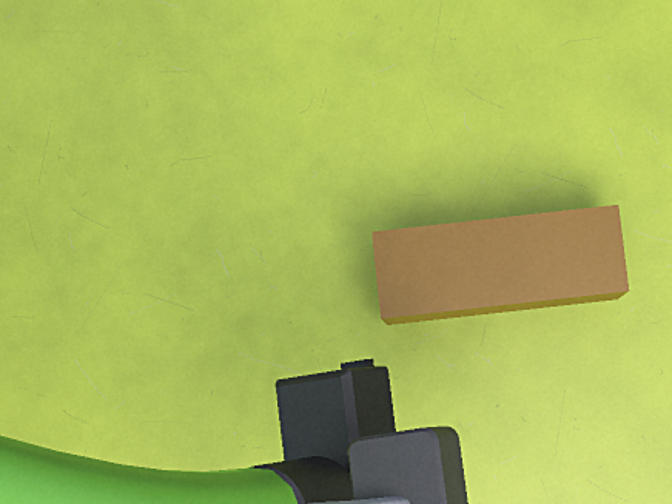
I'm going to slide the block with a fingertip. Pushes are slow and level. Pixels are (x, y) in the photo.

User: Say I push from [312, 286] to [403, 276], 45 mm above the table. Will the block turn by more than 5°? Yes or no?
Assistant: No
